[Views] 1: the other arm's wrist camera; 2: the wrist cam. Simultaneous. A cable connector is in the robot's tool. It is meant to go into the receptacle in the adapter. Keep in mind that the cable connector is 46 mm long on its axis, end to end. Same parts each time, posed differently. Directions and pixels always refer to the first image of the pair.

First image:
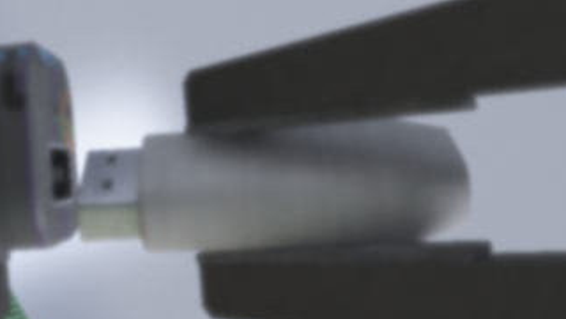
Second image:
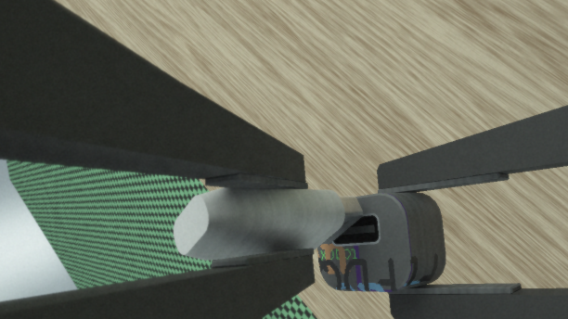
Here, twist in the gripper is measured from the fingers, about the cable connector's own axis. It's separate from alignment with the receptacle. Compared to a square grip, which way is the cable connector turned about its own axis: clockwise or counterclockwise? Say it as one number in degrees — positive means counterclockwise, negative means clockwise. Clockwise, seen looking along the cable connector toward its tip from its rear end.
27.1

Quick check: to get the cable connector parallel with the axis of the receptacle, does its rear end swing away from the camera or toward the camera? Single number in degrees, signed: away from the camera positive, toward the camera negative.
-0.2

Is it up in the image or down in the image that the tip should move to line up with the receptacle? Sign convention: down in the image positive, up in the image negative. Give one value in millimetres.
-2.9

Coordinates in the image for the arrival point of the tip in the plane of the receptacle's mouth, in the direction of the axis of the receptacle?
[65, 195]

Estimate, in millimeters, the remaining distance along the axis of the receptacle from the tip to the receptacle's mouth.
2.5 mm

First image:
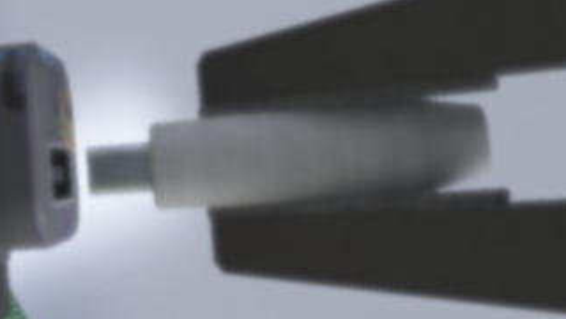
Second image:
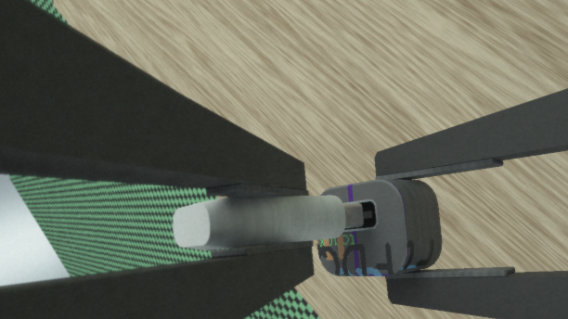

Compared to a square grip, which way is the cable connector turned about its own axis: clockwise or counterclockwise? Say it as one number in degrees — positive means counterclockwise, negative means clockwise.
0.0

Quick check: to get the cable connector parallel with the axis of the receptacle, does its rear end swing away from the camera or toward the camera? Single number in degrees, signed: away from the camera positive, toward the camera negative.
0.0

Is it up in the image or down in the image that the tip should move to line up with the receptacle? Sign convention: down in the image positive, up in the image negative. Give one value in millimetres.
0.0

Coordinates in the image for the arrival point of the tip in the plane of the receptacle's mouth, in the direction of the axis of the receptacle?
[61, 174]

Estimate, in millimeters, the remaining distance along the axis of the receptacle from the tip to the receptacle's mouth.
4.4 mm

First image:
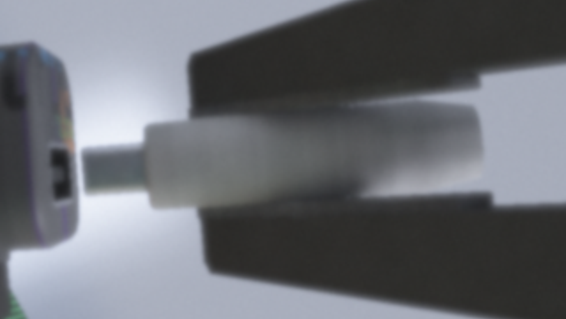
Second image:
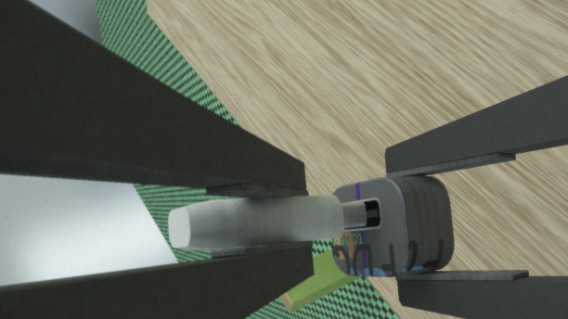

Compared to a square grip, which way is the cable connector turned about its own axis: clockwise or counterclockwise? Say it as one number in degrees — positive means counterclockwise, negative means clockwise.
0.0

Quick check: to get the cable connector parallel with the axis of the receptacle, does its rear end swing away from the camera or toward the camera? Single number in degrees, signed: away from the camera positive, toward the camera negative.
0.0

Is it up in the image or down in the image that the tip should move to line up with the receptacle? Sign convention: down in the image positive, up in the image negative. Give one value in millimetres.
0.0

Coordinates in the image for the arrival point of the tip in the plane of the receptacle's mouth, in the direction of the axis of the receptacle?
[61, 173]

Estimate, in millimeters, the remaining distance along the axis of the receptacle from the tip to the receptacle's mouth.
3.8 mm

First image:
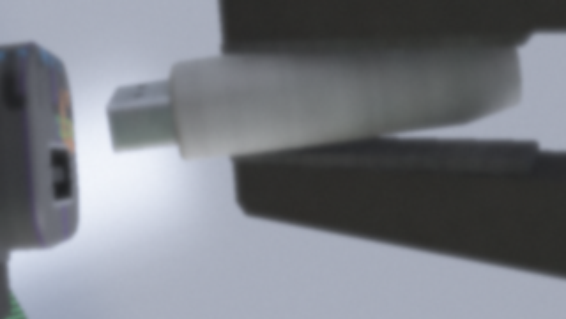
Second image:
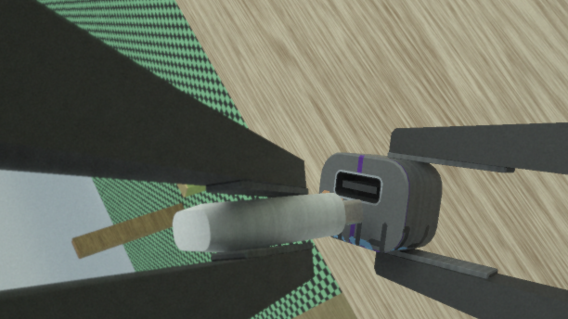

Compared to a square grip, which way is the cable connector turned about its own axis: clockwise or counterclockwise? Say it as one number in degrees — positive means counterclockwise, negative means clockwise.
-3.0

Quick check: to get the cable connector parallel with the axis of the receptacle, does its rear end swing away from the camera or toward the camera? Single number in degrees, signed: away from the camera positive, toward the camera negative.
0.4

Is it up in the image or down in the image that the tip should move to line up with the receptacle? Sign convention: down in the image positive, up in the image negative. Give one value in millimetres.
6.5

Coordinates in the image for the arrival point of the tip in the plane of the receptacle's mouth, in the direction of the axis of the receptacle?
[54, 124]

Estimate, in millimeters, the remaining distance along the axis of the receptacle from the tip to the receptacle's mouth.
7.8 mm

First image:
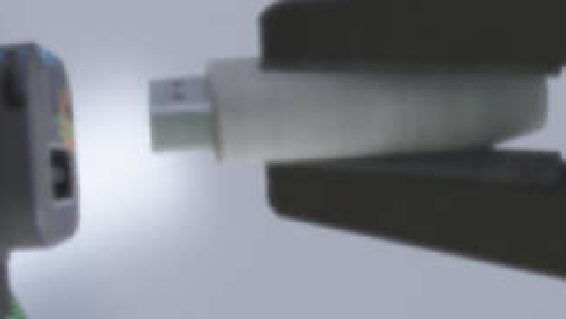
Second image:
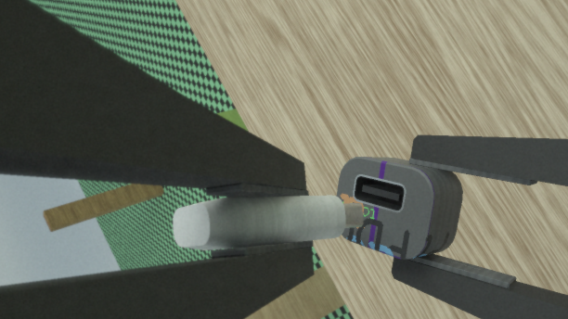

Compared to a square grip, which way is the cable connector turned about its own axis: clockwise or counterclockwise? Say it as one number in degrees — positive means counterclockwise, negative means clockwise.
0.0

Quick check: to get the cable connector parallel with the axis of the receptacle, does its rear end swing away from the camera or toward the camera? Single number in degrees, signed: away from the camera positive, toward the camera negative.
-2.9

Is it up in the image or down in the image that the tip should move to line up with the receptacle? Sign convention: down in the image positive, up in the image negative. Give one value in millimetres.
6.6

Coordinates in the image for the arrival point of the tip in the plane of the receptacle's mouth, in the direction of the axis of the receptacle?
[60, 123]

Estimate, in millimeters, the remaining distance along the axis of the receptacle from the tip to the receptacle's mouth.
12.0 mm
